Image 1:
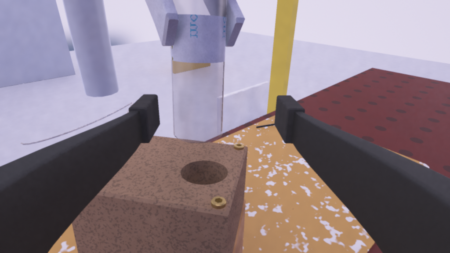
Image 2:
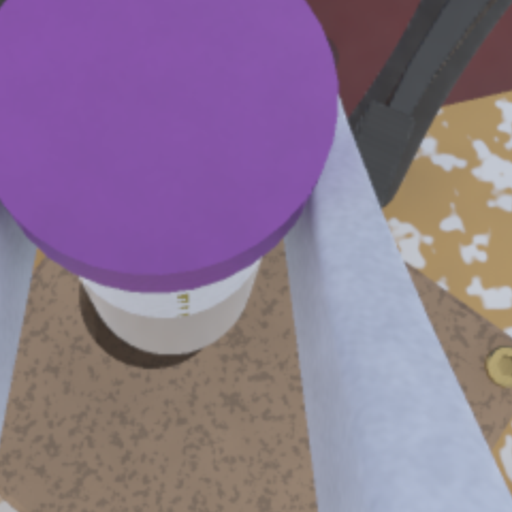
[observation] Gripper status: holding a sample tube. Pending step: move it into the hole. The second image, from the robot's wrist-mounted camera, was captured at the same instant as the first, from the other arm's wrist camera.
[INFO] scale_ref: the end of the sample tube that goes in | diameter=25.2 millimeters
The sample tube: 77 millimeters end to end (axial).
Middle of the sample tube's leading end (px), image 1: (198, 134)
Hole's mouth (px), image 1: (204, 171)
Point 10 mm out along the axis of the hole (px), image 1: (204, 155)
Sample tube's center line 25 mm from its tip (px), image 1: (198, 87)
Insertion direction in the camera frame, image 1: [-0.04, 0.94, 0.35]
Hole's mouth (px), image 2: (153, 291)
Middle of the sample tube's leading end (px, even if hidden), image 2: (170, 271)
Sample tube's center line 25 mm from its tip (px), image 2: (167, 234)
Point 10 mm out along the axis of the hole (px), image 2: (151, 281)
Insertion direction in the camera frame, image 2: [0.00, 0.36, 0.93]
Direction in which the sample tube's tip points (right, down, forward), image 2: [0.00, 0.36, 0.93]
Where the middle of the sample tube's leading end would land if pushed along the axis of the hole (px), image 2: (172, 296)
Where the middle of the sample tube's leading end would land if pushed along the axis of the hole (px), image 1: (198, 172)

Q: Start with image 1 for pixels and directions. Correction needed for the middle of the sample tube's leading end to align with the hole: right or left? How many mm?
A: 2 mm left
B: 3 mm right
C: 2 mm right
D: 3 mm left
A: B
